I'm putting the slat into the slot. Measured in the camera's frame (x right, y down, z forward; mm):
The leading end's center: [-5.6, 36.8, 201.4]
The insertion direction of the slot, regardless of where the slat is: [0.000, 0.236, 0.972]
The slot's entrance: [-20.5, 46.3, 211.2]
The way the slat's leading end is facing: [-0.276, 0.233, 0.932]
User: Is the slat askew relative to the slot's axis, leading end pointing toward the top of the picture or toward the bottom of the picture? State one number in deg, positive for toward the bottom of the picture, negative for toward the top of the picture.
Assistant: 0
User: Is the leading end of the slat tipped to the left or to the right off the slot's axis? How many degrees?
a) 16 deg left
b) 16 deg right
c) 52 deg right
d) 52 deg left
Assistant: a
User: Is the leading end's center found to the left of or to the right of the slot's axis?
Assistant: Right
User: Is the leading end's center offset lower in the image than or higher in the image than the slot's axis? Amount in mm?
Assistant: 6.9 mm higher
